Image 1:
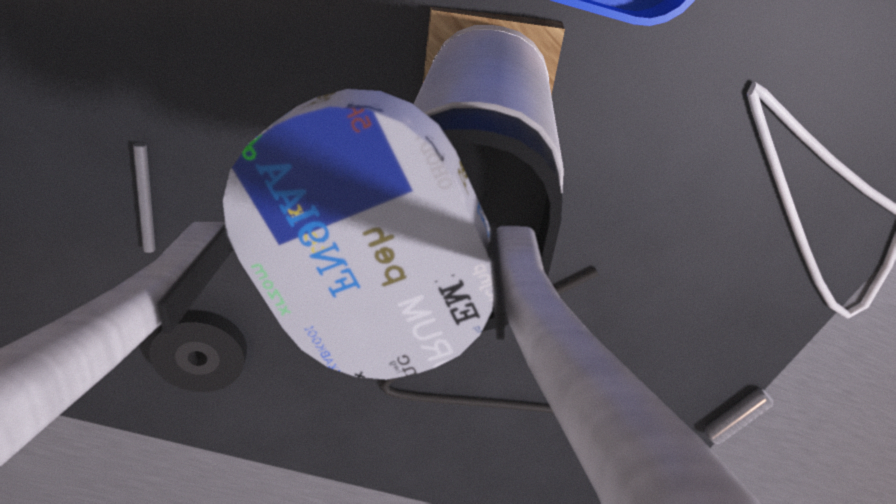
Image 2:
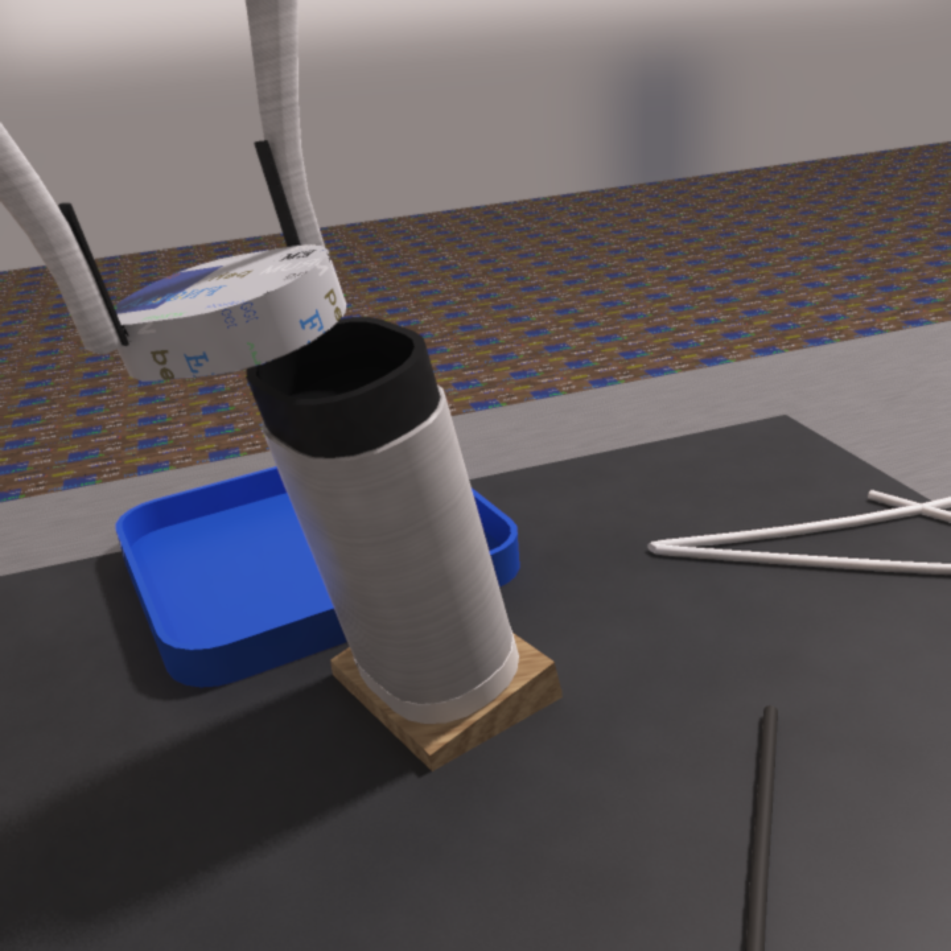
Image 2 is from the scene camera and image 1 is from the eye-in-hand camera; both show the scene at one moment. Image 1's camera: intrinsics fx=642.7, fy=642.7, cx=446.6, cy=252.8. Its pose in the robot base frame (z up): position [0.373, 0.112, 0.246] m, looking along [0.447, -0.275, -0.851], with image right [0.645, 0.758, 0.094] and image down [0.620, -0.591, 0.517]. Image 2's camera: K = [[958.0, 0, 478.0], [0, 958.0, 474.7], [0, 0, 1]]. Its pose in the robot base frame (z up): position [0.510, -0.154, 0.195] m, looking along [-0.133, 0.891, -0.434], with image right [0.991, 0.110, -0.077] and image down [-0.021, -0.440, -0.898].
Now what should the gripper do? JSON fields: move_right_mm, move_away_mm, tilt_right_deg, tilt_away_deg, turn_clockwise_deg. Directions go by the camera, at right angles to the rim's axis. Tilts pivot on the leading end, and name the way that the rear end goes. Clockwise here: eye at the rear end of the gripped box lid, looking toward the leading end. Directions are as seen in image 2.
{"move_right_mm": 21.0, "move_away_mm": 0.1, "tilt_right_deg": 1, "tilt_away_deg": -4, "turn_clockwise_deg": 31}
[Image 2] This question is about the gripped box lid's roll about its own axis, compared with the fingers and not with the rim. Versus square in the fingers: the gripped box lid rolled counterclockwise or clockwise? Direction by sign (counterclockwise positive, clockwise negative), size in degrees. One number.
25
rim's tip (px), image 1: (466, 239)
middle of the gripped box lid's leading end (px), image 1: (374, 226)
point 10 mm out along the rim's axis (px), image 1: (463, 260)
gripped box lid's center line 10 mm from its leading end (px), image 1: (365, 246)
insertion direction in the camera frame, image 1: [0.09, -0.50, 0.86]
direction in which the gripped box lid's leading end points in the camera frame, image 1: [0.07, -0.44, 0.90]
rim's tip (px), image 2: (333, 357)
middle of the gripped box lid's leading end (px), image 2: (237, 338)
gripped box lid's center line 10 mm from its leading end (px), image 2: (222, 300)
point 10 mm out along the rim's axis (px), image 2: (321, 322)
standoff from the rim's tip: 13.1 mm
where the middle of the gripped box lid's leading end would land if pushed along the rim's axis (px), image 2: (255, 384)
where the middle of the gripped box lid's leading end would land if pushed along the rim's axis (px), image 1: (385, 199)
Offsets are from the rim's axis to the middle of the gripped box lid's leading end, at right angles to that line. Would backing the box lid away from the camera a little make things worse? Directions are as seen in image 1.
No
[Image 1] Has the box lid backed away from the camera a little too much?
No
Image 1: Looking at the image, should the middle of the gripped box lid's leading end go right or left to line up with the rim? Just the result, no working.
right
